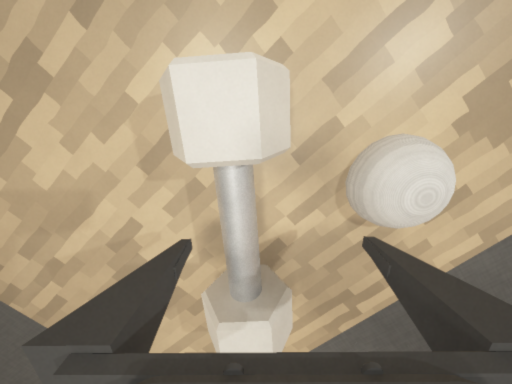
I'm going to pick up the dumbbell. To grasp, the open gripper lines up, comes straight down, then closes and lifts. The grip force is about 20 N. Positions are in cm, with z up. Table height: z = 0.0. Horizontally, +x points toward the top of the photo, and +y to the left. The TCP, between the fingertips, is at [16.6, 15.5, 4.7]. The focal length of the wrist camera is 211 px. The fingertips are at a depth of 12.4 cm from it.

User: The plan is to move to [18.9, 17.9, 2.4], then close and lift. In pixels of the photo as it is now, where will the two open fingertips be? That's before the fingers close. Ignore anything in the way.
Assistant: [162, 192] and [314, 189]

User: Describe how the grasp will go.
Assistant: It swings in the fingers, since they grip too far from its center of mass.

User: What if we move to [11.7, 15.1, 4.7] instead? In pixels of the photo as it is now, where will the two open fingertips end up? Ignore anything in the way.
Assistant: [205, 305] and [355, 304]

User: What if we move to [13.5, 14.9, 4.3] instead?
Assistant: [207, 279] and [360, 277]

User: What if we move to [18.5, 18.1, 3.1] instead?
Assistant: [155, 201] and [314, 199]

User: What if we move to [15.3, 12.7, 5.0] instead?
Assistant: [239, 263] and [408, 262]

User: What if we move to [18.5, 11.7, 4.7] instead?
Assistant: [256, 214] and [437, 211]

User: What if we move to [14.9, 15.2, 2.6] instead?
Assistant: [207, 246] and [349, 244]

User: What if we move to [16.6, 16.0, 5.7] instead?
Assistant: [177, 253] and [360, 250]
